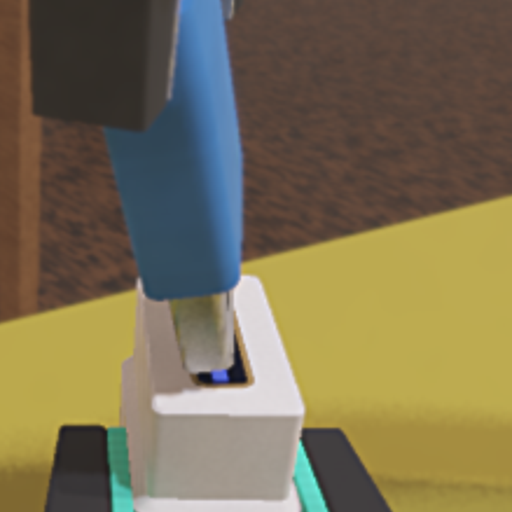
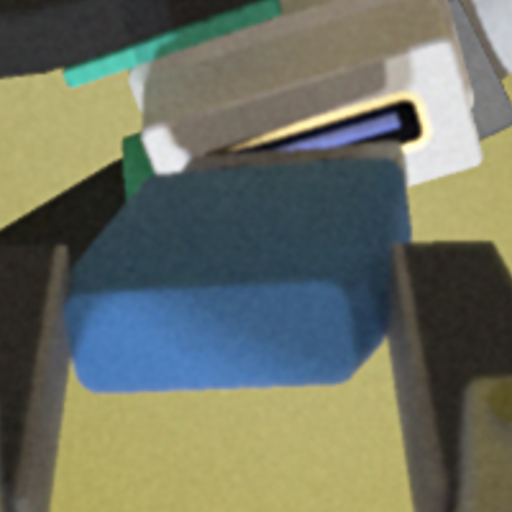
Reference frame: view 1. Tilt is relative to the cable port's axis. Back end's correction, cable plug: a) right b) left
a
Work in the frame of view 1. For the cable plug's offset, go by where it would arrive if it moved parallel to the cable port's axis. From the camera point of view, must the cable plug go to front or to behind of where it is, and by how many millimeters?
To behind, 2.4 mm
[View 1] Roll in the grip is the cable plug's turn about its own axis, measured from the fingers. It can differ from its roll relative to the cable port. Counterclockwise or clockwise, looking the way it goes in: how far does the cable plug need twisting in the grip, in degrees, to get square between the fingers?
clockwise, 8.5 degrees
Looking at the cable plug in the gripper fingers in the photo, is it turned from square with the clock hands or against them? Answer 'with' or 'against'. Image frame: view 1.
against
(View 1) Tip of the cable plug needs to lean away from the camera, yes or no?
No
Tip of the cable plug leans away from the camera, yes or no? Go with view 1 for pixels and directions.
Yes
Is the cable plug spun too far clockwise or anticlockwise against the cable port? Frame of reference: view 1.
clockwise
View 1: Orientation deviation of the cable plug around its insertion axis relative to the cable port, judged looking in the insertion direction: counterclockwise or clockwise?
clockwise
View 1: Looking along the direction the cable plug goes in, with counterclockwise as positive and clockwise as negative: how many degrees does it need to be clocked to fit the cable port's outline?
8.2°
